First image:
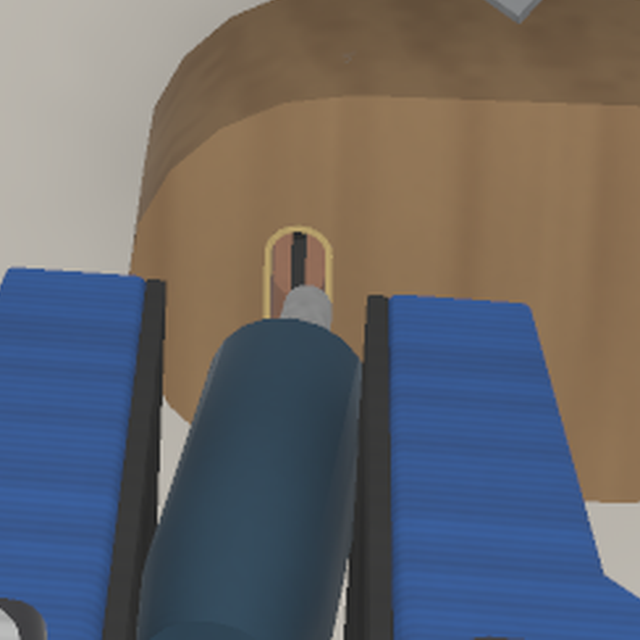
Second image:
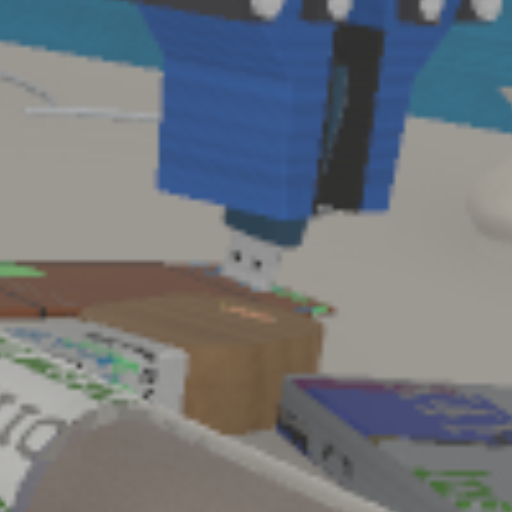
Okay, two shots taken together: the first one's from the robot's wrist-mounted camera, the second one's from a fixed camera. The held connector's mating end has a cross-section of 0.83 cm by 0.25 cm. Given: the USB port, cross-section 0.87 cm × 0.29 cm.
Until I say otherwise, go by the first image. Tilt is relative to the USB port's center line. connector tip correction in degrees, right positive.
-6.3

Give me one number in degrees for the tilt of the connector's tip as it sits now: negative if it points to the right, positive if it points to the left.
-6.3°

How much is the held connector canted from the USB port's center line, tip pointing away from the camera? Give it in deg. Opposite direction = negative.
7.3

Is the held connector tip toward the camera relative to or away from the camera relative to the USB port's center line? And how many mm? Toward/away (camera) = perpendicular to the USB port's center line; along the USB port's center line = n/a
Away, 0.6 mm
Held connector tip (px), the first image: (305, 355)
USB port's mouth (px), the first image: (297, 301)
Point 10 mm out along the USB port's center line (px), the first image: (293, 415)
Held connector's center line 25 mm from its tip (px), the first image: (234, 623)
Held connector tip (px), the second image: (245, 283)
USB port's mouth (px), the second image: (246, 312)
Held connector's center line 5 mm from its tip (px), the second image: (256, 249)
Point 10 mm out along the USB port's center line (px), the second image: (256, 242)
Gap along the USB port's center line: 4.1 mm
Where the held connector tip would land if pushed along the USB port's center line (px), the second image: (241, 312)
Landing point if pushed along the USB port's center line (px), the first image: (306, 311)
